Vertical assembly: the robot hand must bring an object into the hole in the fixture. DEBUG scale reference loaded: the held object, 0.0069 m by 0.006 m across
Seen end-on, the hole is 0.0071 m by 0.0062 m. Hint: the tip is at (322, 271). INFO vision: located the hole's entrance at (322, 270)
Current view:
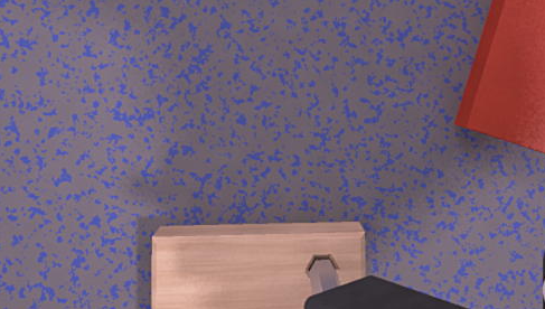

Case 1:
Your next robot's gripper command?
It's lined up and straight, so push it straight in.
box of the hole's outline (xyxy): [308, 257, 335, 282]
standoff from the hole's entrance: 1 mm
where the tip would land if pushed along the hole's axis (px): (322, 270)
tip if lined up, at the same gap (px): (322, 271)
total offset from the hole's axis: 0 mm
